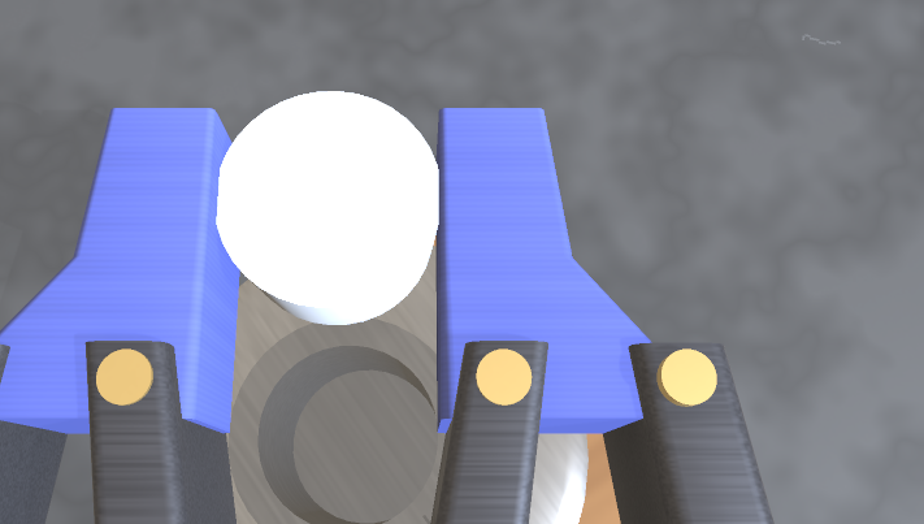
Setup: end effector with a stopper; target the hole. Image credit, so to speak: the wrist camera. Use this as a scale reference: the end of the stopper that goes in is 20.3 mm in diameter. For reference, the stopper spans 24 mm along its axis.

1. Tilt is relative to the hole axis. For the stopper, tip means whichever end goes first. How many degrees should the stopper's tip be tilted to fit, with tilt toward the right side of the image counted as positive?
2.4°
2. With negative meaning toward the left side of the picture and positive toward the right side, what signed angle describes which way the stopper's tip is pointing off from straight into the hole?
-2.4°
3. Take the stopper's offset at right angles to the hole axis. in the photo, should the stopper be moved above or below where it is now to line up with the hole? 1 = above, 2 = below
2
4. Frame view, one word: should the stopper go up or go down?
down
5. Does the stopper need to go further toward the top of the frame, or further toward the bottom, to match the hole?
Further toward the bottom
